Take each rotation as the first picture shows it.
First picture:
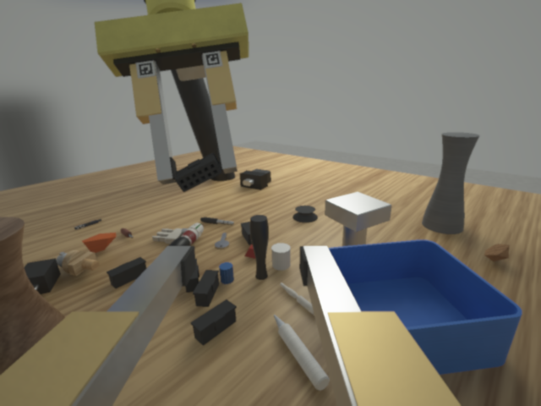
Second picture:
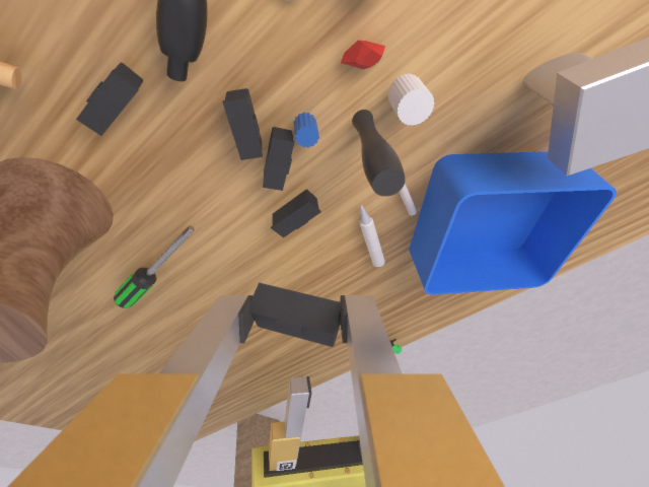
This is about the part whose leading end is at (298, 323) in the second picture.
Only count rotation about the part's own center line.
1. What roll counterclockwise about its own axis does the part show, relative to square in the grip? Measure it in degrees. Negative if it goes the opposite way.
16.7
